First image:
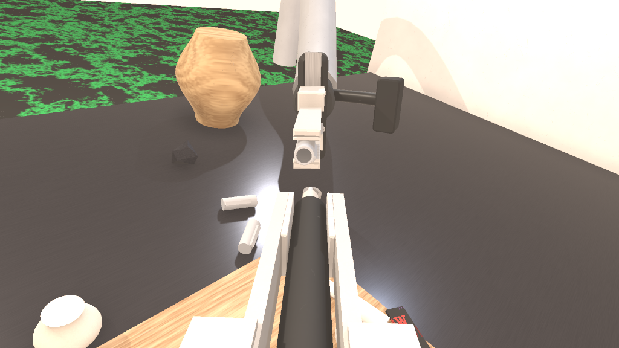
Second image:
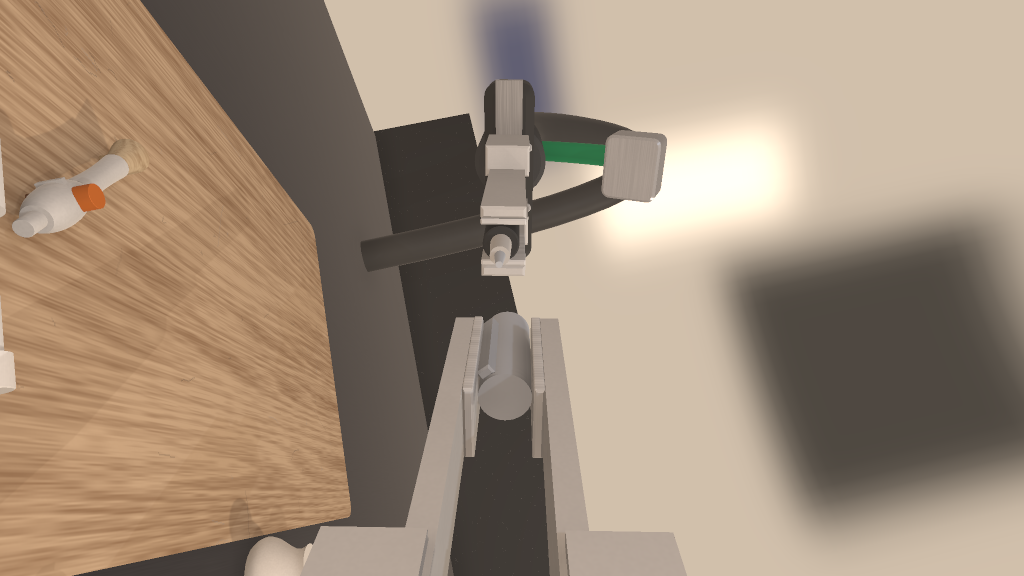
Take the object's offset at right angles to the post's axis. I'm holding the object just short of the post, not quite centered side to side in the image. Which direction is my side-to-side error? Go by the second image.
Rightward.

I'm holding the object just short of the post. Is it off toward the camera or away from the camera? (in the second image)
It's off away from the camera.
